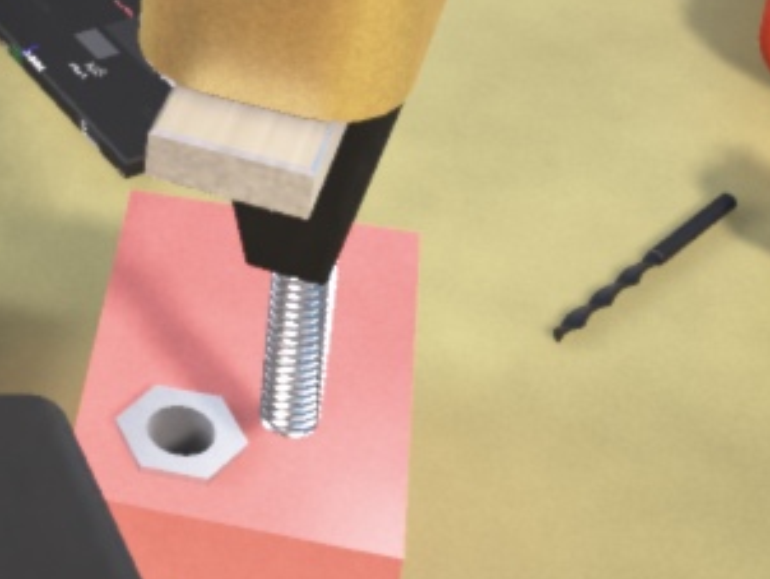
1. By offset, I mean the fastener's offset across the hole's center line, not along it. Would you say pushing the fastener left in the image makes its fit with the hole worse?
No
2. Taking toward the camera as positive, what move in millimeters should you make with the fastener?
-2.3 mm
